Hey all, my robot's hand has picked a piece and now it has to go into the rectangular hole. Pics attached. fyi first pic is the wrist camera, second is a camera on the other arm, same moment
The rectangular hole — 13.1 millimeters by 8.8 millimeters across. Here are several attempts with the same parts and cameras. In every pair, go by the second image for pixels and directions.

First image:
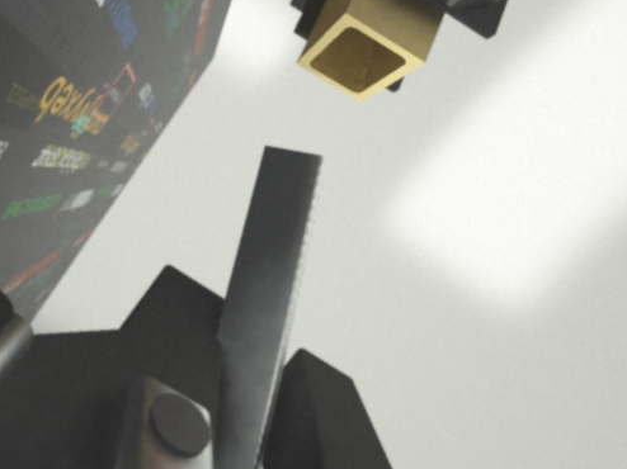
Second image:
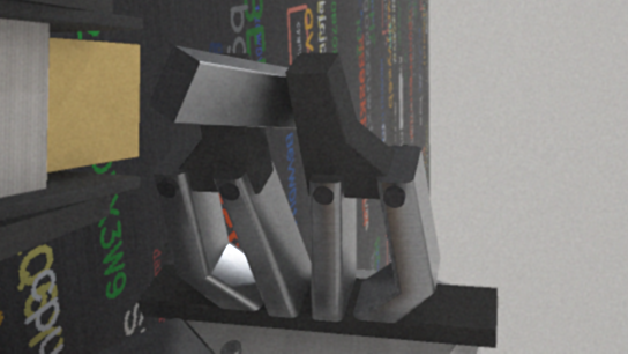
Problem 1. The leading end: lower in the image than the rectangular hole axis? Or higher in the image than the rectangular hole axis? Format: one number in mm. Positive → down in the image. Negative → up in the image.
-2.3

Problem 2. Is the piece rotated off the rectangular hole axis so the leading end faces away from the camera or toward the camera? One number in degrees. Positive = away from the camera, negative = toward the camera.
9

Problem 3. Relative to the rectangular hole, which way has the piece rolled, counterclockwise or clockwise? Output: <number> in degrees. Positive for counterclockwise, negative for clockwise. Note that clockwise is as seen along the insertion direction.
25

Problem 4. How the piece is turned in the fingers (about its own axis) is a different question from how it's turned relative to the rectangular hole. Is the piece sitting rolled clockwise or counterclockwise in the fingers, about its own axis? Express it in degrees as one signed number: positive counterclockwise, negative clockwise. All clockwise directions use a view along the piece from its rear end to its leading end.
26

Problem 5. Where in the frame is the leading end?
(173, 83)

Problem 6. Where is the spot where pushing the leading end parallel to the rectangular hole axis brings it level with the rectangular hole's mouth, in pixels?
(101, 84)

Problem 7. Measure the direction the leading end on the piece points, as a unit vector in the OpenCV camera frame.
[-0.45, -0.13, -0.88]

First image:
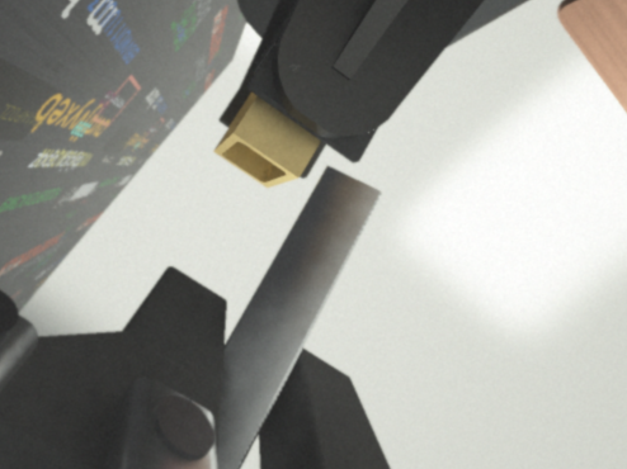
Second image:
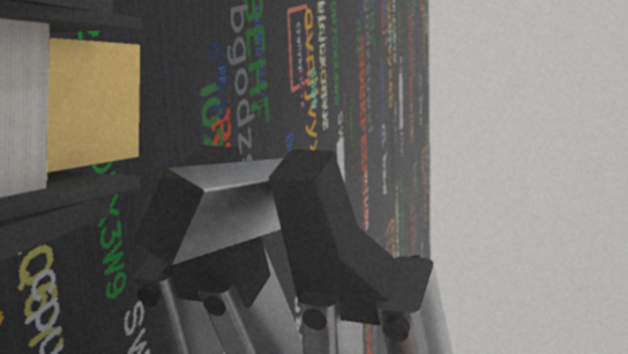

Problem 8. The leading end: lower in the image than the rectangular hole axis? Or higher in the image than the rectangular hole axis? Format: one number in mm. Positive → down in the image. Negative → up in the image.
17.6

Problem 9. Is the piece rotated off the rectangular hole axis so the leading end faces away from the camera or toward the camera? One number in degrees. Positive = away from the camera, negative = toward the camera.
-2

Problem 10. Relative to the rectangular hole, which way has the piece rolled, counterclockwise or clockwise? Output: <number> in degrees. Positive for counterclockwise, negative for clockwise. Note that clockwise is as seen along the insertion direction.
23

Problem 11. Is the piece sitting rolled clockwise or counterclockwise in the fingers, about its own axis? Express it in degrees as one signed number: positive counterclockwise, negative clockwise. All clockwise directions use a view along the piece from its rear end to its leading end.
23

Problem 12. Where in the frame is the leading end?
(168, 216)

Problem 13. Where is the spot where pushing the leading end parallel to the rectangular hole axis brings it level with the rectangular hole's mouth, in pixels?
(165, 217)

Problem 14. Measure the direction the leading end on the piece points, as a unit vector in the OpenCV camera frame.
[-0.29, -0.11, -0.95]

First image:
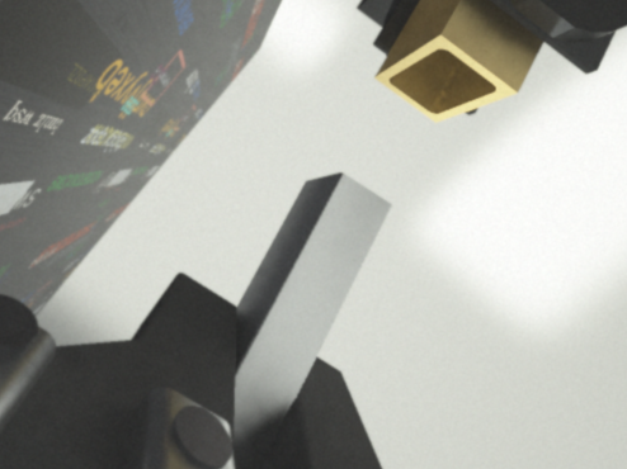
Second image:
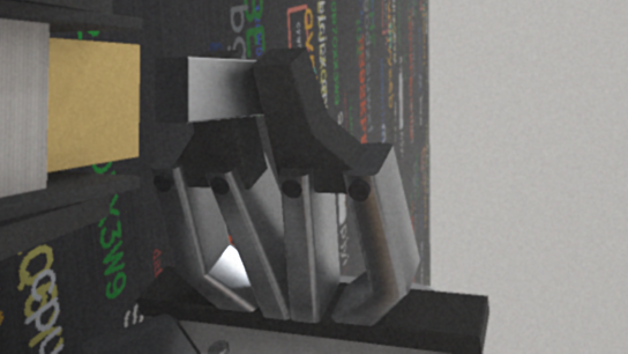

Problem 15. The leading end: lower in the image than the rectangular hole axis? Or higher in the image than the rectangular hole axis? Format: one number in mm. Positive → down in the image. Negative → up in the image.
-1.2

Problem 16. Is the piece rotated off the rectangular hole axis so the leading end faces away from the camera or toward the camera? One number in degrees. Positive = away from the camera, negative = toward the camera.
2

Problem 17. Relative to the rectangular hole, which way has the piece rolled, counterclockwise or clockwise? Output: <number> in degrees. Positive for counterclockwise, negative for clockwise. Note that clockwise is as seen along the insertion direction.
-1

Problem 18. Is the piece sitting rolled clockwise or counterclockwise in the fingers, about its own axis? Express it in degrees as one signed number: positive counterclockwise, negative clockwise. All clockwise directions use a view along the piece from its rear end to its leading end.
0

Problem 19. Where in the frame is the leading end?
(171, 90)

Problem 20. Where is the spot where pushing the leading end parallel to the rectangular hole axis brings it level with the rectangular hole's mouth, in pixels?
(88, 92)

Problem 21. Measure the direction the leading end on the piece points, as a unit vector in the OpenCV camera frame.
[-0.34, -0.02, -0.94]

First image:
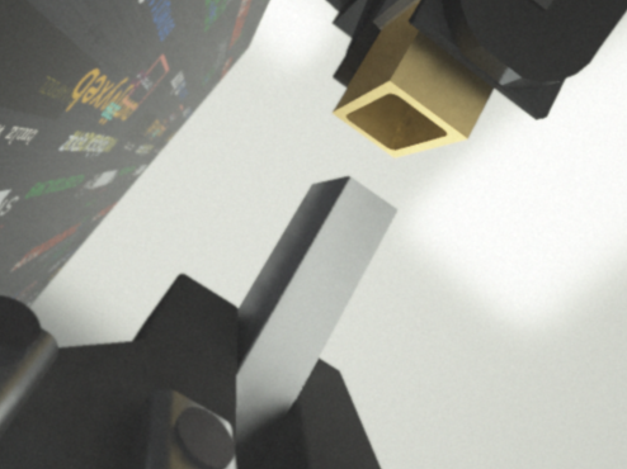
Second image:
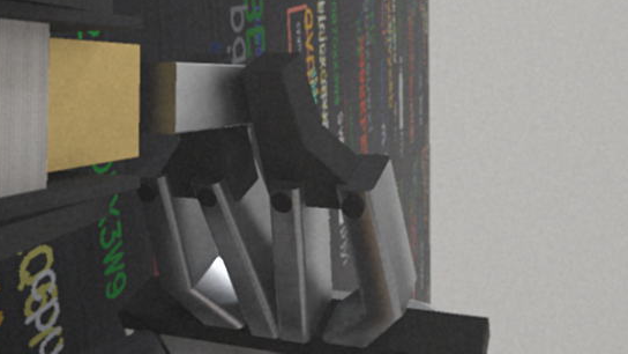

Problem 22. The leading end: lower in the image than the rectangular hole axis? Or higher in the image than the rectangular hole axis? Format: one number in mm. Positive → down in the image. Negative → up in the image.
0.0

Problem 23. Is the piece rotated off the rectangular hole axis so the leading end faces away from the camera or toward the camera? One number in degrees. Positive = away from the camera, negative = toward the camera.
0

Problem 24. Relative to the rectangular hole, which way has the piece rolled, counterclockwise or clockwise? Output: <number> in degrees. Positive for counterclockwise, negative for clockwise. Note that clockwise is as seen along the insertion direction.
0

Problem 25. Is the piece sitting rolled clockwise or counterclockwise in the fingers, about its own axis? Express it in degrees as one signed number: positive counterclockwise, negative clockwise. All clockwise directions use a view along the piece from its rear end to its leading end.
0

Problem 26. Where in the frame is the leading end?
(157, 97)

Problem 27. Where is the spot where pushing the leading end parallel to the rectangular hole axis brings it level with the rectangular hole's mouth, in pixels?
(106, 100)

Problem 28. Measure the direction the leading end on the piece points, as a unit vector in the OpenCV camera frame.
[-0.30, -0.03, -0.95]

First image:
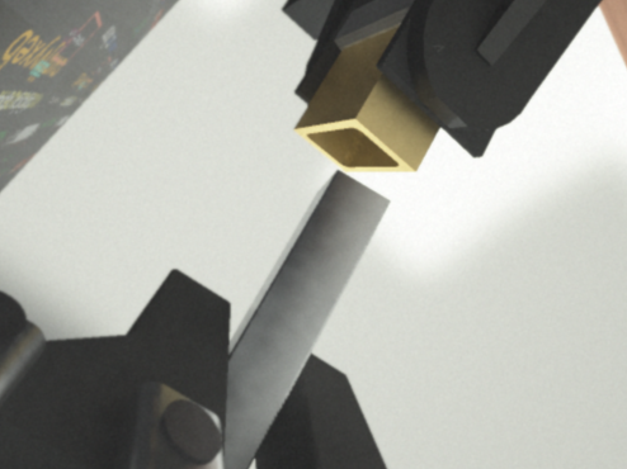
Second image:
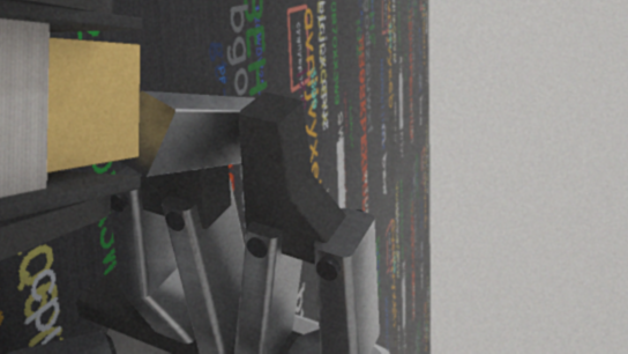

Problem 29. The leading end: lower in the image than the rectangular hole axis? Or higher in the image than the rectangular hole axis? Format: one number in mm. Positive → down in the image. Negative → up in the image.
5.4

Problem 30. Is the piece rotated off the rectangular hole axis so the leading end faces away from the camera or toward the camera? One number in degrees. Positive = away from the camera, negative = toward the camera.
-2

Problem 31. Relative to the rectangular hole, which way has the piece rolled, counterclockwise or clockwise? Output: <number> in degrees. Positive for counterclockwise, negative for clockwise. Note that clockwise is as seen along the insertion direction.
24

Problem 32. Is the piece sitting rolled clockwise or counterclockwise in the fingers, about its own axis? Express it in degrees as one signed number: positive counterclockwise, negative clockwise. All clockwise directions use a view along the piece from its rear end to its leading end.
13

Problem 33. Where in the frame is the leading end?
(143, 133)

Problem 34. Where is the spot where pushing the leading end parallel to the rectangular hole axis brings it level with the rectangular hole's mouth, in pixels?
(108, 137)

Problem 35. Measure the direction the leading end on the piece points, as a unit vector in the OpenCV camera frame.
[-0.27, -0.09, -0.96]
